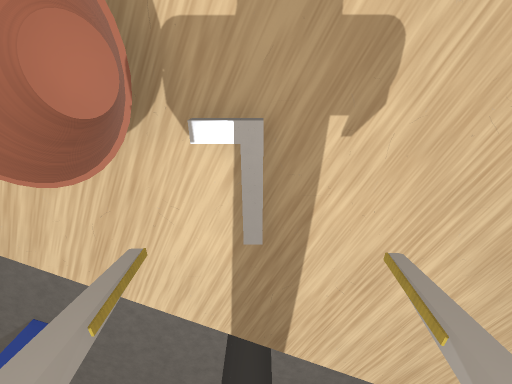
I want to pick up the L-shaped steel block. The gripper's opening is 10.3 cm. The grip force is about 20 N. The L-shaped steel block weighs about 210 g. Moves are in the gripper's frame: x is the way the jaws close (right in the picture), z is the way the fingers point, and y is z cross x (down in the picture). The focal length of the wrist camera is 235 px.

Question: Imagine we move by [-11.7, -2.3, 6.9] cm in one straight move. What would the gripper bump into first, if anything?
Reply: The bowl

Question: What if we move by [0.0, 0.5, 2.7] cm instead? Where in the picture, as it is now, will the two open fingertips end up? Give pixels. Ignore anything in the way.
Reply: [170, 227] and [358, 230]

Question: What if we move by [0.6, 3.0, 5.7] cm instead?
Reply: [199, 232] and [345, 234]

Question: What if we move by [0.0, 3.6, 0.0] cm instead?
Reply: [161, 308] and [366, 313]
